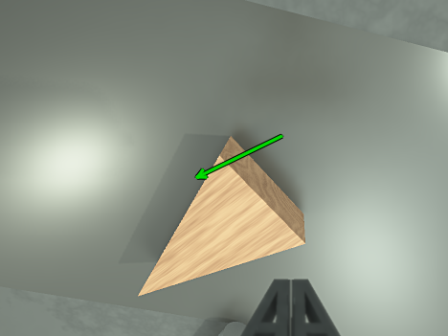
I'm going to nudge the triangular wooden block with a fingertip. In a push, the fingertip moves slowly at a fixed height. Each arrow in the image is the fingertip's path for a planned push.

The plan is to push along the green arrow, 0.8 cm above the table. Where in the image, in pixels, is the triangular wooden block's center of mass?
(223, 221)

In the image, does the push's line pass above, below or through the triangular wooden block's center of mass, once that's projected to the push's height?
Above it

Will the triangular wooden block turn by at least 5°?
Yes.
